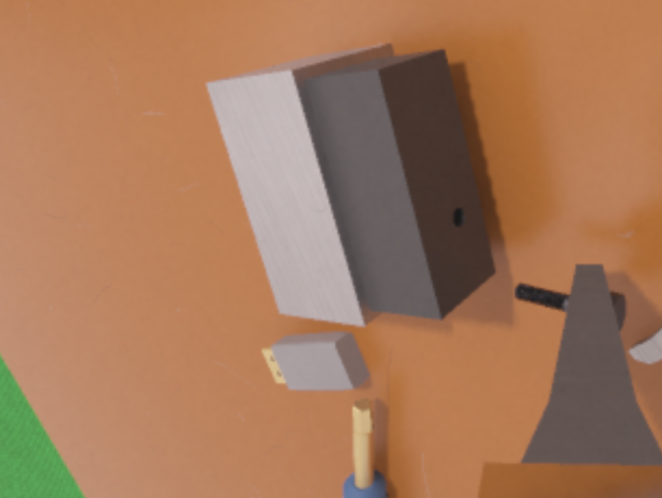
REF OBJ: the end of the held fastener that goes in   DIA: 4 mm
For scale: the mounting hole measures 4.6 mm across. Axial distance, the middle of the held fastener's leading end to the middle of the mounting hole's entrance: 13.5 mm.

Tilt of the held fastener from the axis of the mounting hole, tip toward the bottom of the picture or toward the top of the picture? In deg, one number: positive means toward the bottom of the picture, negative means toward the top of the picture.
-8
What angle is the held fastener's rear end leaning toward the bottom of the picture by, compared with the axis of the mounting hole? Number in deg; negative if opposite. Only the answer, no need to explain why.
+8
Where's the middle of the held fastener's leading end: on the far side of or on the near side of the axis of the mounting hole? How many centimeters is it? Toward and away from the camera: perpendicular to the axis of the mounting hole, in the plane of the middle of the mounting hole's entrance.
0.71 cm to the far side
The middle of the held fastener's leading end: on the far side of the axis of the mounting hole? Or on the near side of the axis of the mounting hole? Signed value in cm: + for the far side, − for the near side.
+0.71
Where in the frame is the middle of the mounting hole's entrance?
(458, 217)
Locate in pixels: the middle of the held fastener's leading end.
(518, 290)
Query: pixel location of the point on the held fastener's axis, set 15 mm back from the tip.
(577, 305)
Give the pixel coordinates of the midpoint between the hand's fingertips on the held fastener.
(590, 294)
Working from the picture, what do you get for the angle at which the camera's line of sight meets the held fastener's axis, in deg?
63
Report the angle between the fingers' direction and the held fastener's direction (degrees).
65
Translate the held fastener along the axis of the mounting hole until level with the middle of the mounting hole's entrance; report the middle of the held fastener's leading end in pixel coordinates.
(471, 286)
